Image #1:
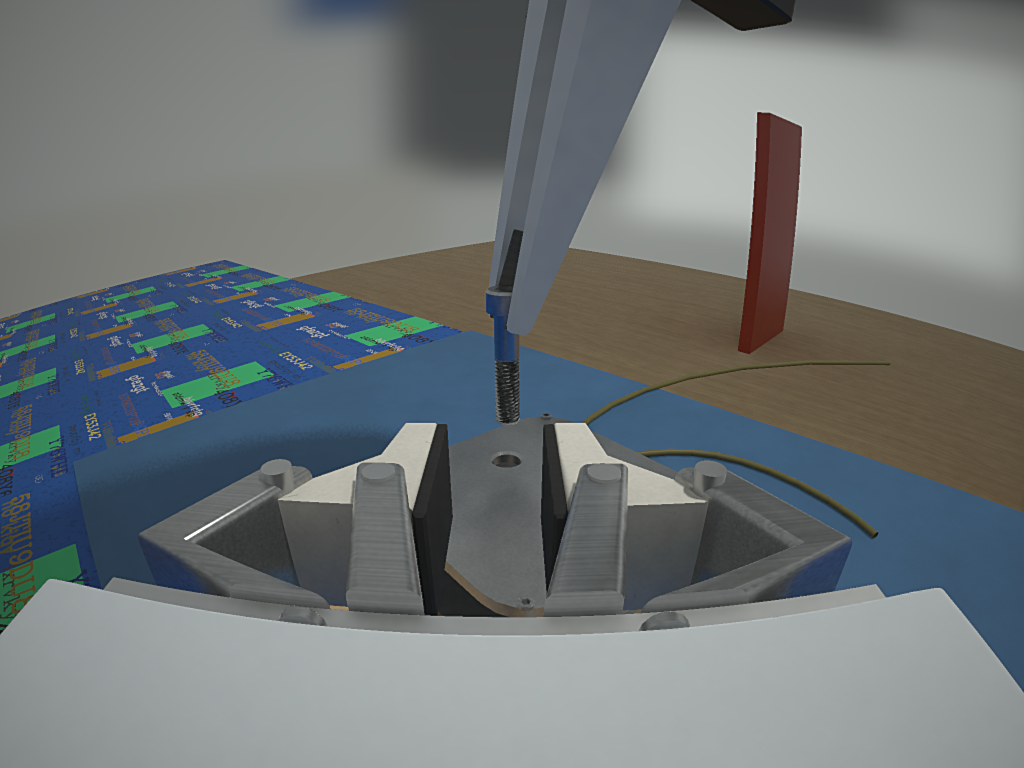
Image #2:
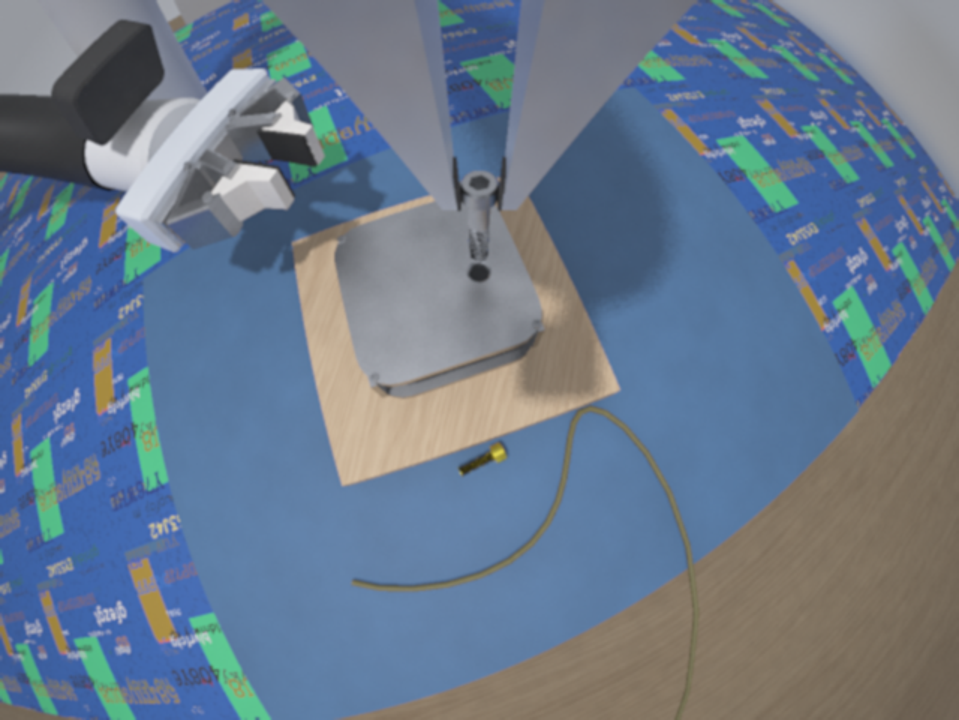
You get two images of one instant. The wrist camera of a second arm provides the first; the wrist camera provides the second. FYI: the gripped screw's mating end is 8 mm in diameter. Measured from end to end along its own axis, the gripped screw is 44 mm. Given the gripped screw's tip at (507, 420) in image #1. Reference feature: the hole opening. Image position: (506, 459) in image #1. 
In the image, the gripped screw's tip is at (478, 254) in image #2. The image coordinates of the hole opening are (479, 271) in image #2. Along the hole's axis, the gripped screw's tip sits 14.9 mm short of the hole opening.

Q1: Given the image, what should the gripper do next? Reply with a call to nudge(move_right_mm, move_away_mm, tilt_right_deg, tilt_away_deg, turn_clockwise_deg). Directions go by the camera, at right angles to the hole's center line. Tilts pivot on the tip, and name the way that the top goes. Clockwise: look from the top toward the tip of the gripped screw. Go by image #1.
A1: nudge(-0.5, 0.0, 0, 0, 0)
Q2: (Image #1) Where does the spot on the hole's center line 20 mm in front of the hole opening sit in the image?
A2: (506, 405)
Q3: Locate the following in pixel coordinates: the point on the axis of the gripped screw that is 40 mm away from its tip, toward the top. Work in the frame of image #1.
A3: (506, 300)
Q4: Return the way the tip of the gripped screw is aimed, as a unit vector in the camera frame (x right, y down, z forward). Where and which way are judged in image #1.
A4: [0.01, 0.92, 0.38]
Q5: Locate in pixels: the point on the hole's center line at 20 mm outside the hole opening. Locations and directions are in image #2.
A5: (479, 246)
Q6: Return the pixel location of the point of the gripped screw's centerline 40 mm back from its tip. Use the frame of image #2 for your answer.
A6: (479, 190)
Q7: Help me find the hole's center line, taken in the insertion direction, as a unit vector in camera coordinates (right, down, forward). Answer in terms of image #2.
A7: [0.00, 0.29, 0.96]
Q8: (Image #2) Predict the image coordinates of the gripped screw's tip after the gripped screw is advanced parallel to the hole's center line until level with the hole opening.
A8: (478, 272)
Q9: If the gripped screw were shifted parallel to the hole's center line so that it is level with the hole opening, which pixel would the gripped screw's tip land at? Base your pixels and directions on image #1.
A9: (508, 459)
